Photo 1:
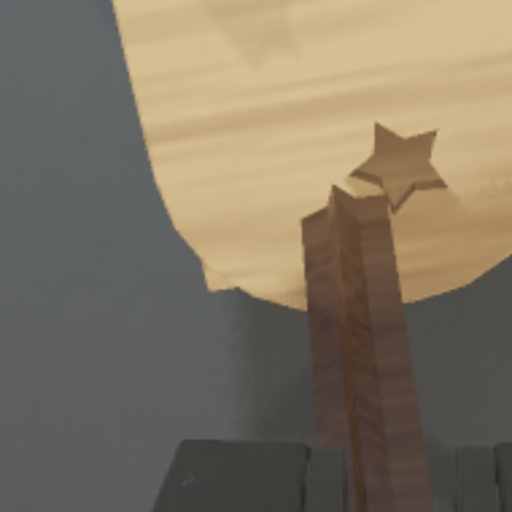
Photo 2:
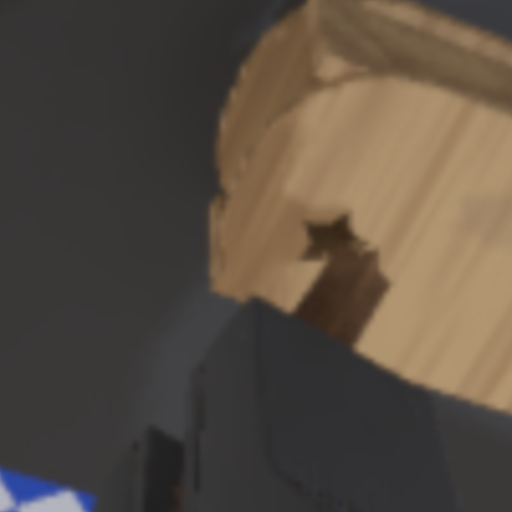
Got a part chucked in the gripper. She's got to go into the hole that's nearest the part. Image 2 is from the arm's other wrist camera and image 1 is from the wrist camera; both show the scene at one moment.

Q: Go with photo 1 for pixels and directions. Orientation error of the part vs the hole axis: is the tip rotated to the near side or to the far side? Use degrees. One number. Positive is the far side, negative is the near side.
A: -20
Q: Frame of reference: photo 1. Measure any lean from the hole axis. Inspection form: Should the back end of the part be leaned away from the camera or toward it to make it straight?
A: The back end should be leaned 20° toward the camera.
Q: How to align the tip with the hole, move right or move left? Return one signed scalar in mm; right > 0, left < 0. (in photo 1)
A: 4.3
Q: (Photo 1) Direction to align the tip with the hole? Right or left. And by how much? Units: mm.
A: 4.3 mm right
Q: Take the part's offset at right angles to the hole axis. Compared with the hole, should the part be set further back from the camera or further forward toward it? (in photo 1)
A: Further forward
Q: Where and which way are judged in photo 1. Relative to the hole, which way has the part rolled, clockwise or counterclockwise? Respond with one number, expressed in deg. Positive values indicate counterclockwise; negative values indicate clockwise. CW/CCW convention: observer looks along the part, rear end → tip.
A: -11
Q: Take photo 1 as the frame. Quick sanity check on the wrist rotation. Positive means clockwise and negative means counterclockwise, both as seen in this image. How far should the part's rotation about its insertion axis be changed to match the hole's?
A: -11°
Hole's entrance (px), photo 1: [400, 166]
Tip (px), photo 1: [347, 216]
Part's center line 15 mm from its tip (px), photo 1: [362, 344]
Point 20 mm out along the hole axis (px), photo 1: [398, 245]
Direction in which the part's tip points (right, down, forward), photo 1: [-0.10, -0.55, 0.83]
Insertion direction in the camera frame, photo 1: [0.01, -0.22, 0.98]
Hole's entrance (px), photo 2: [332, 243]
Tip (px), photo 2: [359, 270]
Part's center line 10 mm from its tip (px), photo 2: [334, 309]
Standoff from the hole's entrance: 12.2 mm
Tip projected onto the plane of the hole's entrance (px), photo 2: [350, 215]
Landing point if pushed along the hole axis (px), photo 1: [353, 171]
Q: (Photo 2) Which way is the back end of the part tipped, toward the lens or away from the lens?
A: Toward the lens
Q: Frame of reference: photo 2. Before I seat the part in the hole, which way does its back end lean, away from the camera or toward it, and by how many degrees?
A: Toward the camera, by 10 degrees.
